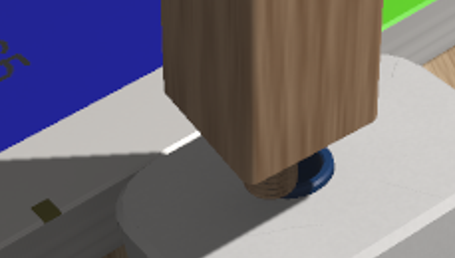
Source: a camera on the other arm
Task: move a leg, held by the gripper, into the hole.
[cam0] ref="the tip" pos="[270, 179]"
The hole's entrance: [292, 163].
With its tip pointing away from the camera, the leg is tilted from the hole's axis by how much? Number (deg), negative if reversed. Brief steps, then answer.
If it were straight, the leg would be seen about 49° from end-on
It's seen about 39° from end-on
Its top leans 49 - 39 = 10° nearer to the camera, so its tip points further from the camera
=> 10

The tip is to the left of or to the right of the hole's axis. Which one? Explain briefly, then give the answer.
Tip at [270, 179], hole at [292, 163]
Gap along the axis ≈ 0.9 mm
Pushed straight in, it lands at [271, 184]
Its miss has a component of 25.1 px to the left
Scale that way ≈ 6.98 px/mm
Offset = 25.1 / 6.98 = 3.6 mm
=> Left

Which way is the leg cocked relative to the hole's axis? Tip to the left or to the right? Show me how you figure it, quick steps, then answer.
Tip at [270, 179]
30 mm back along its center line: [271, 31]
If it were straight, that would be at [235, 9]
The difference has a component of 31.3 px to the right
At about 7.87 px/mm, that's 31.3 / 7.87 = 4.0 mm
Its top leans asin(4.0 / 30) = 8° that way, so its tip points to the left
=> Left

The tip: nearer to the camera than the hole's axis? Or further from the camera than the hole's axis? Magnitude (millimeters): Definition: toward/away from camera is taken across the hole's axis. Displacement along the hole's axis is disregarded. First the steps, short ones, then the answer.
Tip at [270, 179], hole at [292, 163]
Gap along the axis ≈ 0.9 mm
Pushed straight in, it lands at [271, 184]
Its miss has a component of 15.7 px nearer to the camera
Scale that way ≈ 4.51 px/mm
Offset = 15.7 / 4.51 = 3.5 mm
=> 3.5 mm nearer

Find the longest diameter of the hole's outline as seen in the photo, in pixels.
60

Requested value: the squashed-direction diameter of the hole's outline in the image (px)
38

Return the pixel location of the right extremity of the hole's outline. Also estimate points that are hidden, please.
[321, 157]

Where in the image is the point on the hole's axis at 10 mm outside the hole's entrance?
[282, 111]

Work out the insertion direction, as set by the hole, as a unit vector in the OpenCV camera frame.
[0.04, 0.79, 0.61]

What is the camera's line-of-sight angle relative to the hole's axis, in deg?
49
